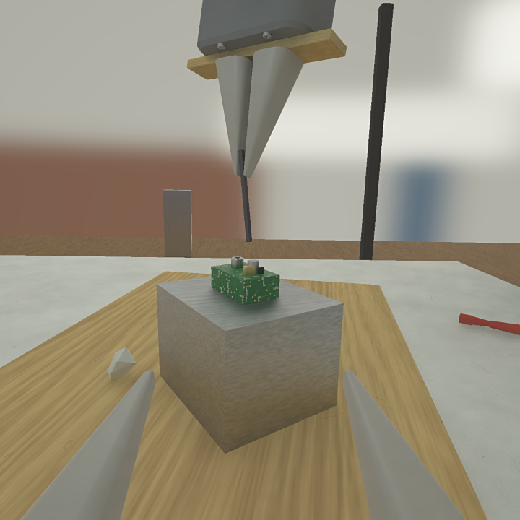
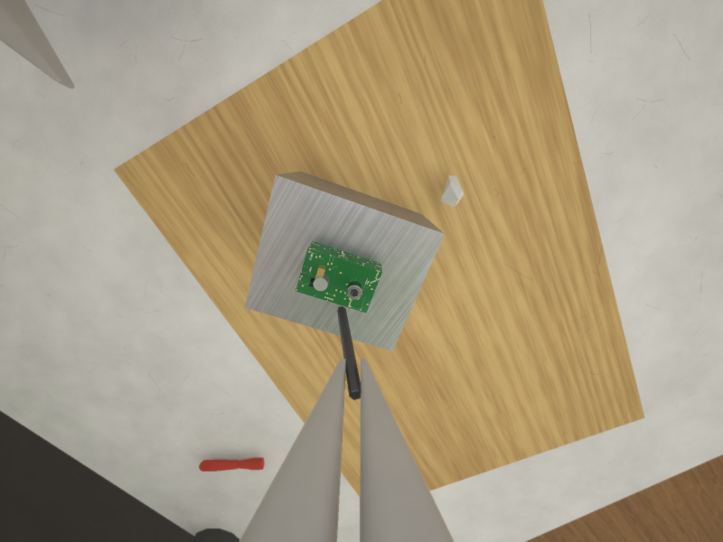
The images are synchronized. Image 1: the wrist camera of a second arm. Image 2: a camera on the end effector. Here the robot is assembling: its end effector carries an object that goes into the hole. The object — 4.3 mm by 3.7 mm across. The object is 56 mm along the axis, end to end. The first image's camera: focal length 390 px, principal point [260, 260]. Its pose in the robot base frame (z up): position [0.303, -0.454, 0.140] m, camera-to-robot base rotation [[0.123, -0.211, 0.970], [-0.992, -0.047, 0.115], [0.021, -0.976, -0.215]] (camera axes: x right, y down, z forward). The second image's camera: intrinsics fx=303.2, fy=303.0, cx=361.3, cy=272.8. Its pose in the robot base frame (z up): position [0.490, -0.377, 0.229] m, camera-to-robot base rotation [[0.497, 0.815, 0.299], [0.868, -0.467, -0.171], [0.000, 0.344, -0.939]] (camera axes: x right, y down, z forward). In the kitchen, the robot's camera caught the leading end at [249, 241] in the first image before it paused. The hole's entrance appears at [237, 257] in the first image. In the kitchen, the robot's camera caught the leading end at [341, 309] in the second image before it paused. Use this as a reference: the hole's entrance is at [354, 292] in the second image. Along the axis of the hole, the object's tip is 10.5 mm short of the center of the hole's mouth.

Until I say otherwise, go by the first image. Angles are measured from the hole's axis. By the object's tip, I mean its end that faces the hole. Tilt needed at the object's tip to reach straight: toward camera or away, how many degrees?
Away, 6°

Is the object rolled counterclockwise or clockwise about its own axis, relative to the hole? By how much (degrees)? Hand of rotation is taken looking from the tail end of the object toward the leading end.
Hard to tell from this view: somewhere between 17° clockwise and 13° counterclockwise. I'd look again from closer, or from another side.

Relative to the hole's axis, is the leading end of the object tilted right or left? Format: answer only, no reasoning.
right

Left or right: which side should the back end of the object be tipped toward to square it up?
Right
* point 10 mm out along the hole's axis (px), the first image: [237, 242]
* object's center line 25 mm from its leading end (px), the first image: [245, 201]
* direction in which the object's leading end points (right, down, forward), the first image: [0.08, 0.99, 0.12]
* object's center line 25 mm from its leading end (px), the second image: [346, 338]
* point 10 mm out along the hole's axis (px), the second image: [353, 301]
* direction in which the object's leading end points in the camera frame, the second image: [-0.14, -0.36, 0.92]
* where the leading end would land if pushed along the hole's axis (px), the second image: [342, 300]
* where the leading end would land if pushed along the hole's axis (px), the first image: [248, 258]

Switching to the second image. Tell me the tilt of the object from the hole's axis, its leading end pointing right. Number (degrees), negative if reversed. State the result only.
-8

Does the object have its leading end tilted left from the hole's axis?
yes
